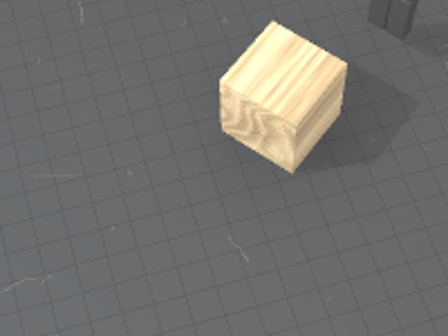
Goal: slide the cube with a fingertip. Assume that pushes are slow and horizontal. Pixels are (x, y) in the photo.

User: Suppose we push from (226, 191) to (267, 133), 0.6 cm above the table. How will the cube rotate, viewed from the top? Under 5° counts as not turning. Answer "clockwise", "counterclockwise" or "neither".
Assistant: neither
